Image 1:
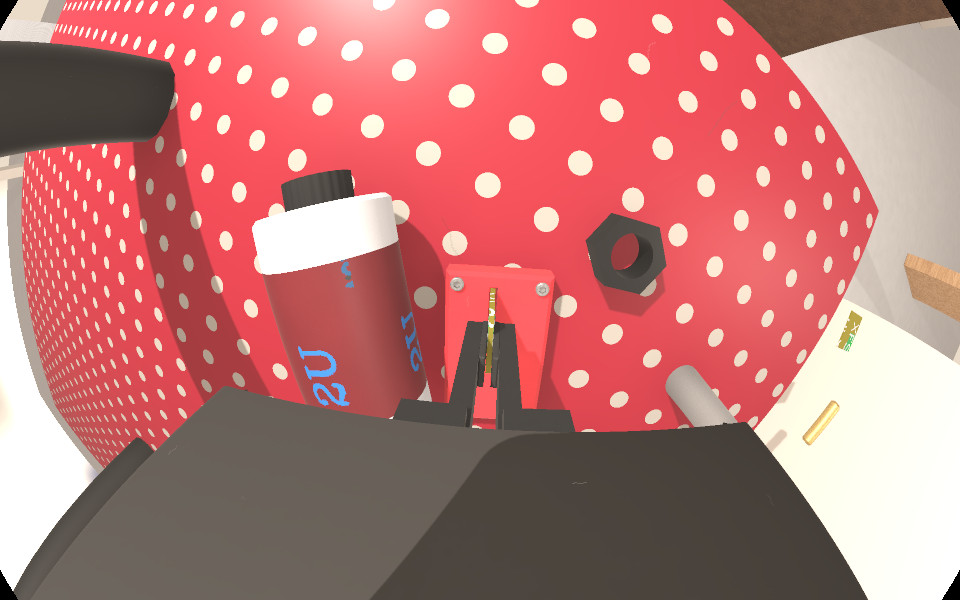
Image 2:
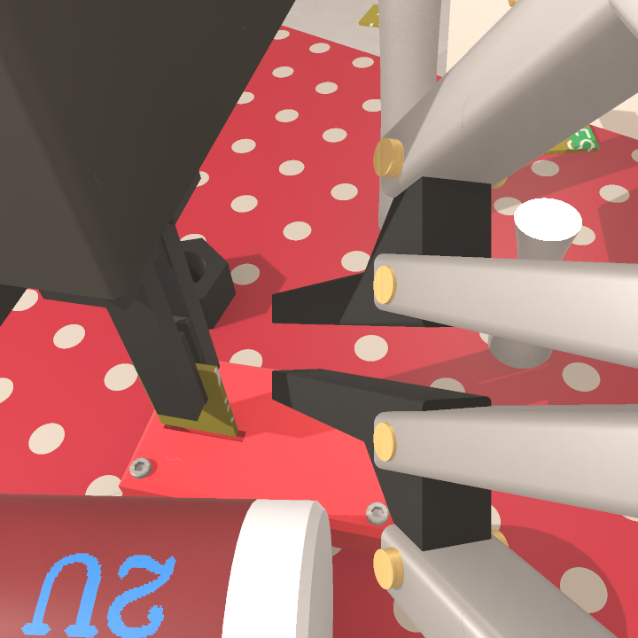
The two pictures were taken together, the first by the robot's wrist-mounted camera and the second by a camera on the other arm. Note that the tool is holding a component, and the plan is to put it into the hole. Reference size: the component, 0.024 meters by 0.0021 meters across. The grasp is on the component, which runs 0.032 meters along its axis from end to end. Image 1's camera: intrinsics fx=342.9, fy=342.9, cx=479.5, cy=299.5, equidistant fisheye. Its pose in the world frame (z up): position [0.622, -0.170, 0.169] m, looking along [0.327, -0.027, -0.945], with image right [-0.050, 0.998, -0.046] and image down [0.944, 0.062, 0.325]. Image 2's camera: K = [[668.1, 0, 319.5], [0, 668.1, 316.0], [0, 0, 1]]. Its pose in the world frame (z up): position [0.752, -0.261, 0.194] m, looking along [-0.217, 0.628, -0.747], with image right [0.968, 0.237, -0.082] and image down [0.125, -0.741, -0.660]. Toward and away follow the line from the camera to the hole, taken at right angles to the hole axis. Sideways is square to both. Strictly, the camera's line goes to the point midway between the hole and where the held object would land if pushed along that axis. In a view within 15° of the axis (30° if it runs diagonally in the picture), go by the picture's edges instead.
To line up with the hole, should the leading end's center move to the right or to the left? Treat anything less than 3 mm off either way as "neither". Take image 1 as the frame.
neither
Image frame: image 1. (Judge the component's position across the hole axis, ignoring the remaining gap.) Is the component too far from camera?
No
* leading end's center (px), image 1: (491, 313)
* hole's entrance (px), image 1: (491, 314)
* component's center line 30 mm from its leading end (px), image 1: (489, 343)
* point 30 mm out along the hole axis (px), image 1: (490, 343)
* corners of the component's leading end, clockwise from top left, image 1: (490, 287), (495, 288), (491, 337), (487, 337)
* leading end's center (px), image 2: (199, 427)
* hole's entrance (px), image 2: (204, 429)
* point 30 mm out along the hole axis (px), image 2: (180, 370)
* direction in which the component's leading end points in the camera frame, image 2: [0.08, 0.66, 0.75]
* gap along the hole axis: 1.6 mm
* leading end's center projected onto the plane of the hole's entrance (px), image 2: (200, 430)
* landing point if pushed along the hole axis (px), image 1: (491, 312)
